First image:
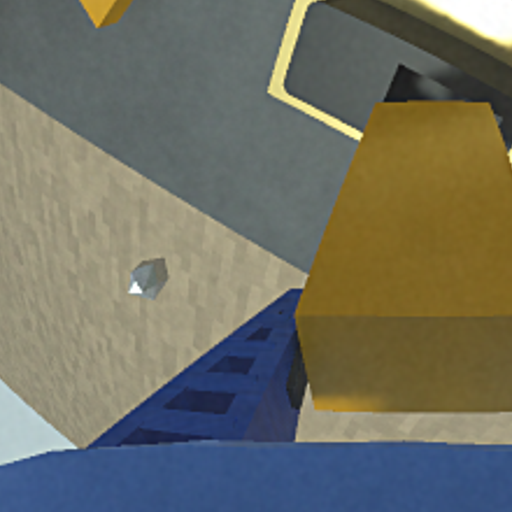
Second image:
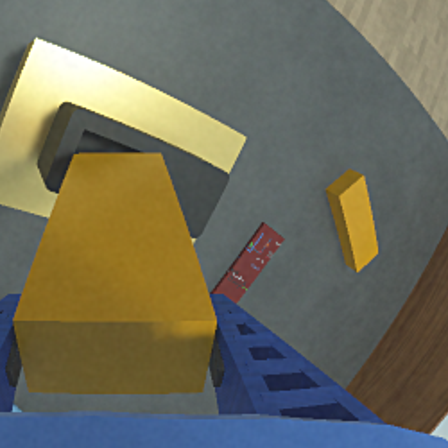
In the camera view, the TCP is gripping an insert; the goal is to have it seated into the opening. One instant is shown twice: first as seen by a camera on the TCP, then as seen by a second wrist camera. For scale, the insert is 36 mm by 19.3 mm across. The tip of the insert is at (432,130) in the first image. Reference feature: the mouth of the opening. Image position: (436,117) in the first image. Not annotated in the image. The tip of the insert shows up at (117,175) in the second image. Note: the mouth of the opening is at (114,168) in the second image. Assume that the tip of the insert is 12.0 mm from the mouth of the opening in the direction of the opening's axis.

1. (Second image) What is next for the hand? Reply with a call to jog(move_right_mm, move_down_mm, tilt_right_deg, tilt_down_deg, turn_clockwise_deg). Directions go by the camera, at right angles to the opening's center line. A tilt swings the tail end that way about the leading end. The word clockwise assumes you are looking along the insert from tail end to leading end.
jog(2.0, 0.3, 17, -2, 25)
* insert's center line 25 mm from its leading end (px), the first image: (431,157)
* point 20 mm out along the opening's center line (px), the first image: (418,136)
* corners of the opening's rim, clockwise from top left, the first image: (399,63), (502,118), (473,171), (375,118)
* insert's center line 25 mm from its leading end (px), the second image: (117,196)
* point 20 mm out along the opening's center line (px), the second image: (128,180)
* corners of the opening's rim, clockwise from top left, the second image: (84,129), (162,160), (141,203), (64,177)
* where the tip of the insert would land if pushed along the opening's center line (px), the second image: (110,167)
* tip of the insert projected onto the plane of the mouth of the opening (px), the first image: (442,119)
